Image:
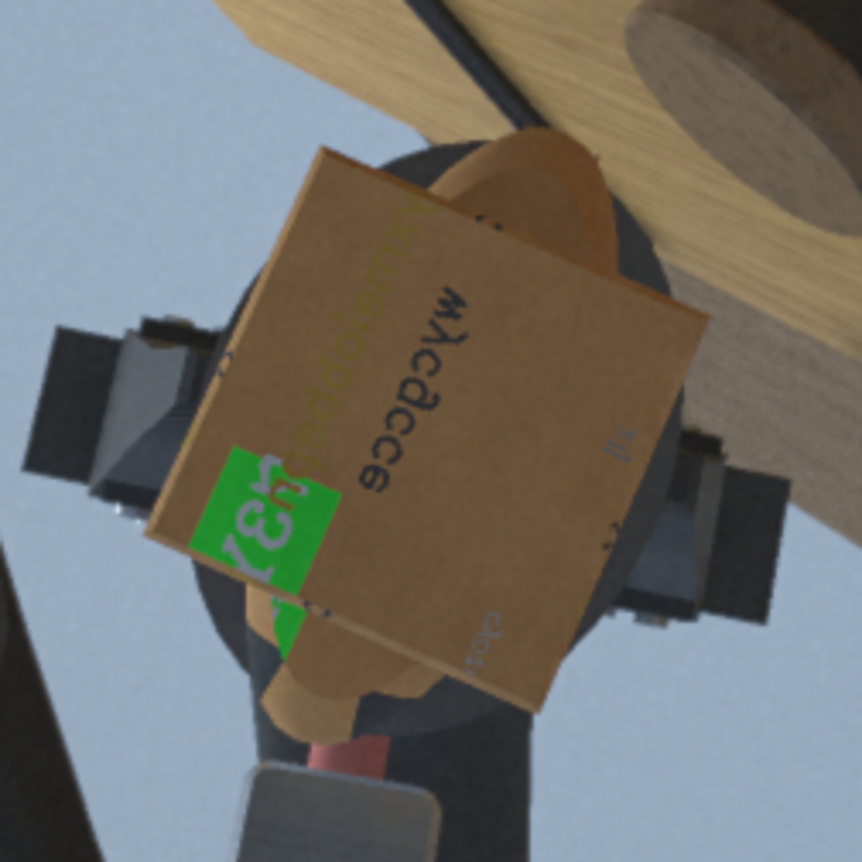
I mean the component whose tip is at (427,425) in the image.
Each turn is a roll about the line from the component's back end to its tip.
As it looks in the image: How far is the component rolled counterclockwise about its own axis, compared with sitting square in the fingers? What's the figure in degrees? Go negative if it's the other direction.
-12

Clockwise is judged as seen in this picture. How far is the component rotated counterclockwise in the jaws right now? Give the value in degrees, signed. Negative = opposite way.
-12

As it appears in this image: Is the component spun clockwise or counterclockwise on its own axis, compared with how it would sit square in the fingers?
clockwise

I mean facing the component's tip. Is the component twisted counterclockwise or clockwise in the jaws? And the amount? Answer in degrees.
clockwise, 12°
